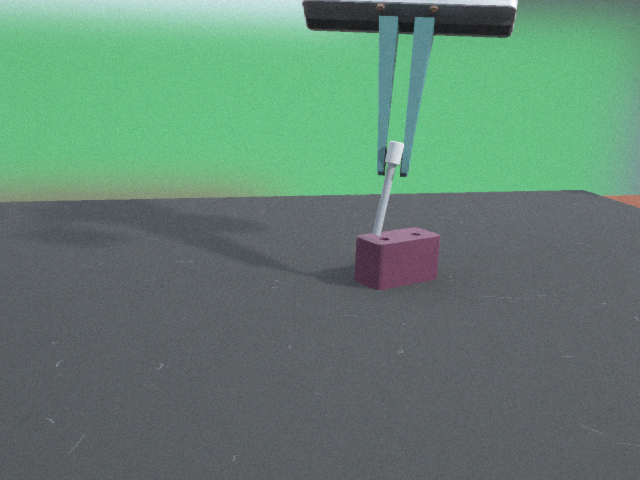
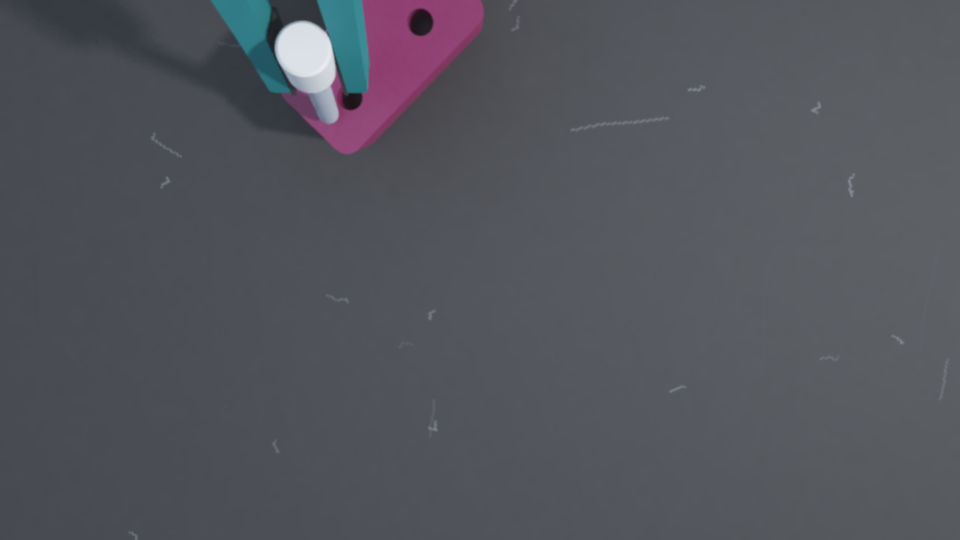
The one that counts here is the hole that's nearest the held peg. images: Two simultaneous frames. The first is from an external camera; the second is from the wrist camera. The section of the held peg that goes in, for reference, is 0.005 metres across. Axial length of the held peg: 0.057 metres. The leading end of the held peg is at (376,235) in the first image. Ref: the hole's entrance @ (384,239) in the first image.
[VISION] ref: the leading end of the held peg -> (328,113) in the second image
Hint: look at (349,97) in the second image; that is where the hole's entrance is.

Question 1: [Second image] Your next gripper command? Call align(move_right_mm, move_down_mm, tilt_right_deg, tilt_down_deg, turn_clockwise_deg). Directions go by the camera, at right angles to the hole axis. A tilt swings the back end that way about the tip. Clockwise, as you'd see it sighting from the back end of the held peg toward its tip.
align(4.9, -4.0, -8, 12, 0)
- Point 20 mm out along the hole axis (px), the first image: (386,207)
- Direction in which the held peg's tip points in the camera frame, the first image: [-0.21, 0.97, 0.06]
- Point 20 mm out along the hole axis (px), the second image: (333,97)
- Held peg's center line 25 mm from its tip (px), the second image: (319,91)
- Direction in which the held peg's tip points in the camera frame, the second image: [-0.15, -0.04, 0.99]
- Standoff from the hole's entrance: 3 mm
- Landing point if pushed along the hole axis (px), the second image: (331,113)
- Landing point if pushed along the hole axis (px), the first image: (375,240)
